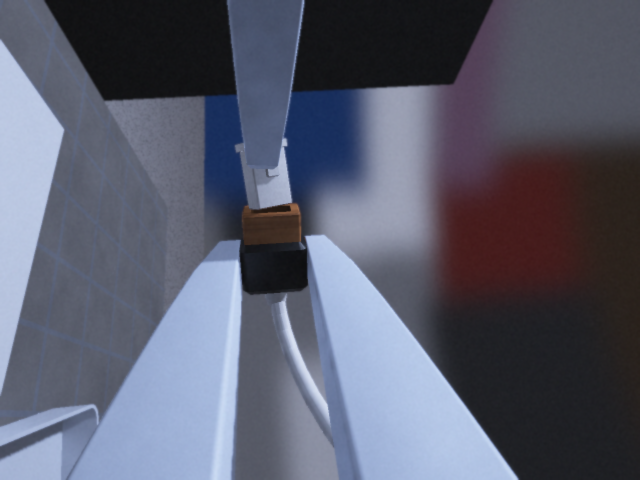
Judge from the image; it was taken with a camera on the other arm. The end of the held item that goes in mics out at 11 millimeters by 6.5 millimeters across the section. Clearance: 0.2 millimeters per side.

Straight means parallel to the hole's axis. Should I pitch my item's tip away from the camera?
Yes.
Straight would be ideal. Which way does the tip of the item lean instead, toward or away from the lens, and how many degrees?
Toward the lens, 10°
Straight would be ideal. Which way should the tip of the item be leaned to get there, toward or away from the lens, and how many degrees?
Away from the lens, 10°
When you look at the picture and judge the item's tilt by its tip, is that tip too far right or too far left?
The tip is too far right.
